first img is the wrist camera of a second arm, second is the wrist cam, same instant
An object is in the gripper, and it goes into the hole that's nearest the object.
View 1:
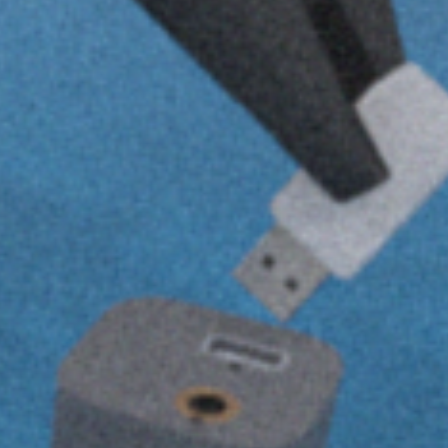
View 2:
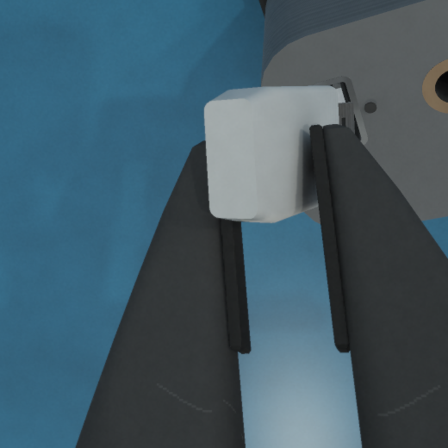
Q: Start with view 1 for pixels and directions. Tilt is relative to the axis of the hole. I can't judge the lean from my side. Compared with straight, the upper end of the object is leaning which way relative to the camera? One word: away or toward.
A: away
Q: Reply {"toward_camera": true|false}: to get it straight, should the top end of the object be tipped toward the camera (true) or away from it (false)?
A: {"toward_camera": true}
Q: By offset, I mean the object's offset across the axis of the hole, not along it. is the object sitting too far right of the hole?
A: yes
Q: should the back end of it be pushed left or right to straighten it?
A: left
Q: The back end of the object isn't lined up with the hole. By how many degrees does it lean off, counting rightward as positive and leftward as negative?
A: +31.4°
